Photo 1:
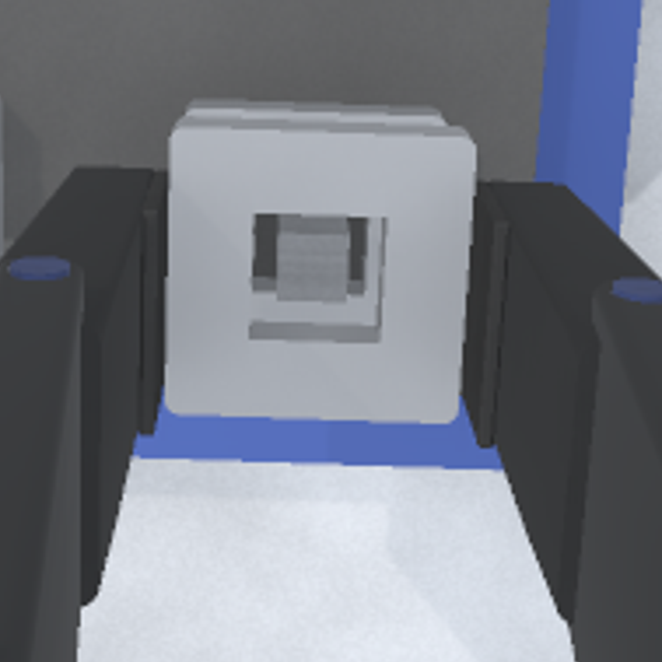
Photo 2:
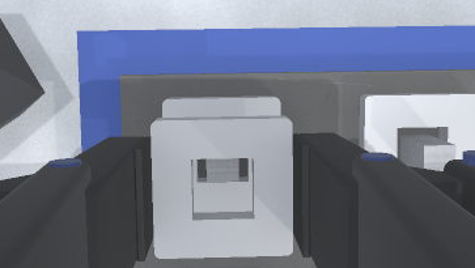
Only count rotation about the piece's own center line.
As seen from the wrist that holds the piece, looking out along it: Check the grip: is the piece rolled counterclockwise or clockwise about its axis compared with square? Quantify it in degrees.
0°
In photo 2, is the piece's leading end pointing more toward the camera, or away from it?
away
